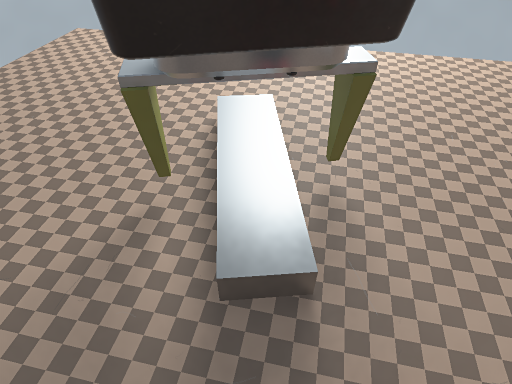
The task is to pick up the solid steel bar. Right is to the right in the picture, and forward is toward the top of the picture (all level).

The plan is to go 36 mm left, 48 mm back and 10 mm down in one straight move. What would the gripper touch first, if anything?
The solid steel bar
